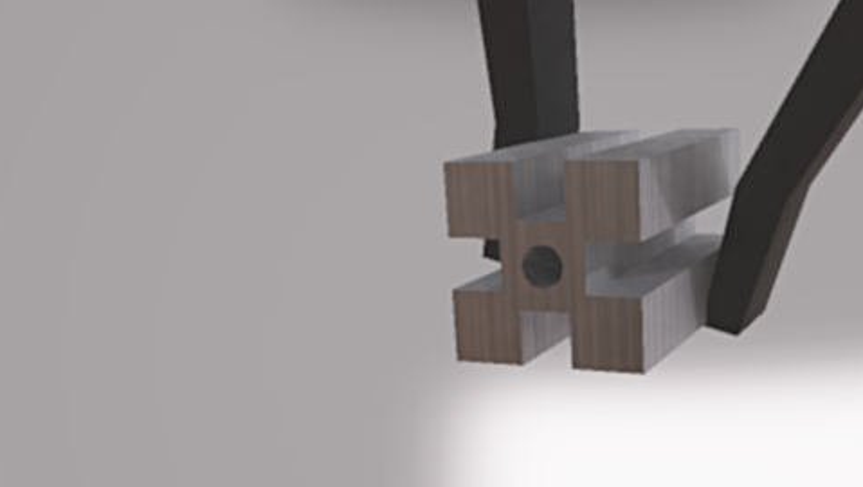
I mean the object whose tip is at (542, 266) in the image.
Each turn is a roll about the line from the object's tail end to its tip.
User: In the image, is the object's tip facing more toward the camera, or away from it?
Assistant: toward
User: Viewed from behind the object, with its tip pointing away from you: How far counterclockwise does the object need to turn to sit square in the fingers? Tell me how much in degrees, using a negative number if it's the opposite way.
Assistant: +14
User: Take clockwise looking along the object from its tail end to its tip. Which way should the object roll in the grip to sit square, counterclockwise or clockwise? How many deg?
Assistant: counterclockwise, 14 degrees
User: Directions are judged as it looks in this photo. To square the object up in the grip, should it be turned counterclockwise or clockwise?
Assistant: clockwise
